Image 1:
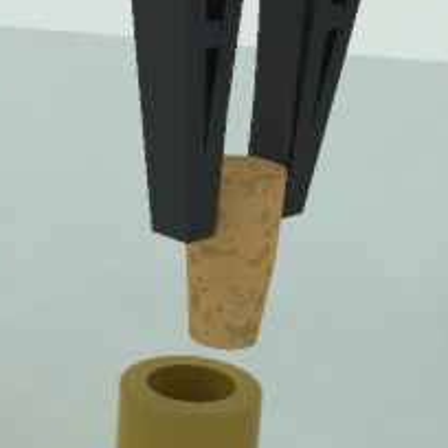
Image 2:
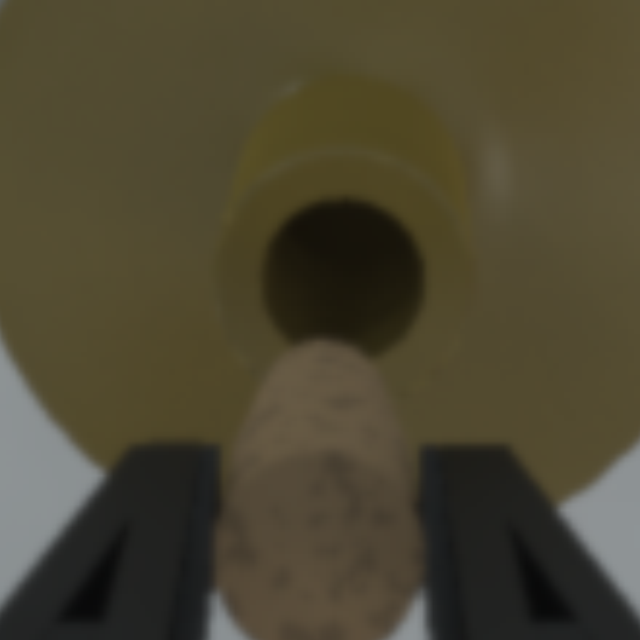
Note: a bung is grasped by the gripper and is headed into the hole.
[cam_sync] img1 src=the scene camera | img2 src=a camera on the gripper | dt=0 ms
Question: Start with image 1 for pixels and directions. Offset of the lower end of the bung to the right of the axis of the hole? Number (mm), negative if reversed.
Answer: 4
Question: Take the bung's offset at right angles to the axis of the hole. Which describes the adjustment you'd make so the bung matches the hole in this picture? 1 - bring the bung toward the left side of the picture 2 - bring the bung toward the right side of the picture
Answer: 1
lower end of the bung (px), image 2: (323, 405)
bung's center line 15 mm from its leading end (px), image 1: (233, 222)
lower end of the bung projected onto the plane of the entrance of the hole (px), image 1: (218, 399)
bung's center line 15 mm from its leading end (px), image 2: (320, 503)
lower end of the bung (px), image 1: (222, 336)
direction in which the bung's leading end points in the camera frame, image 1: [-0.05, 0.96, 0.27]
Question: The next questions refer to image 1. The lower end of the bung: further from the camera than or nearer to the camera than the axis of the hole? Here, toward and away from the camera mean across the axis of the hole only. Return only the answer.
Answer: nearer
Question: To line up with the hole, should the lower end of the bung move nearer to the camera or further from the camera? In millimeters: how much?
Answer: further, 4 mm
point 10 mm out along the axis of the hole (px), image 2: (339, 330)
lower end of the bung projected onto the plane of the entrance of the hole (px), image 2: (327, 358)
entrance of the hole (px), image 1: (191, 383)
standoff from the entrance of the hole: 9 mm
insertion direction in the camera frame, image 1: [-0.04, 0.96, 0.29]
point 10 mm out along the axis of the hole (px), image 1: (196, 310)
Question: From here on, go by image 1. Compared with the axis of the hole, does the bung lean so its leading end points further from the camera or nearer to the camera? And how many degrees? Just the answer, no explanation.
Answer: nearer, 1.1°
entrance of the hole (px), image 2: (343, 280)
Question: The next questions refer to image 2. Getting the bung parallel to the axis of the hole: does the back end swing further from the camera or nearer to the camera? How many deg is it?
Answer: further, 0.2°
